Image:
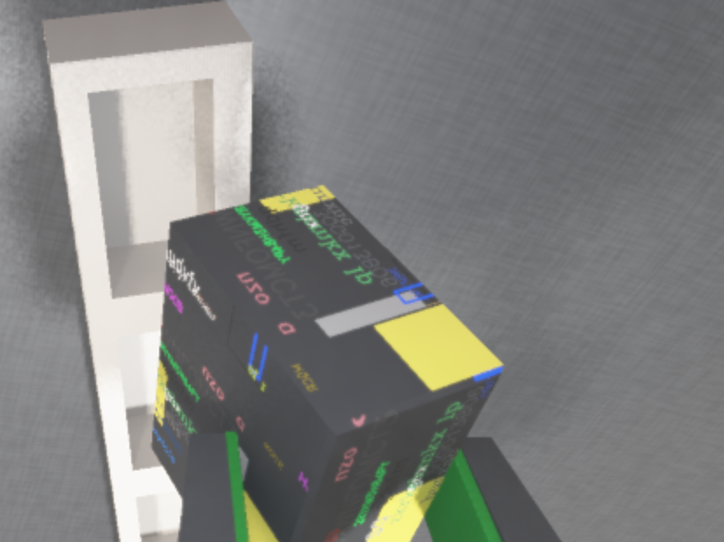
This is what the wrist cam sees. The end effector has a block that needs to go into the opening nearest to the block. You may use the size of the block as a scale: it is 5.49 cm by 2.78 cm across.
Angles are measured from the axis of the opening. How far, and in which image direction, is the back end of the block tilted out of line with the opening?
13° to the right

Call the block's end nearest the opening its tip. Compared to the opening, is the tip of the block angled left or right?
Left.

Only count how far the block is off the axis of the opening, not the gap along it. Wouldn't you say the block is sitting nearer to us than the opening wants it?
Yes

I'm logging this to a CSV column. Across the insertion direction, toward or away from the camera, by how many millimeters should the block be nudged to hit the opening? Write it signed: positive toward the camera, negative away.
-7.4

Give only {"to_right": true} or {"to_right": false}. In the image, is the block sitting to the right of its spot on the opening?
{"to_right": true}

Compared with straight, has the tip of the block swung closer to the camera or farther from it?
closer

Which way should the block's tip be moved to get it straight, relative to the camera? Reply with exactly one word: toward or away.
away

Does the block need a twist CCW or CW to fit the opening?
It needs a 5° twist CCW.
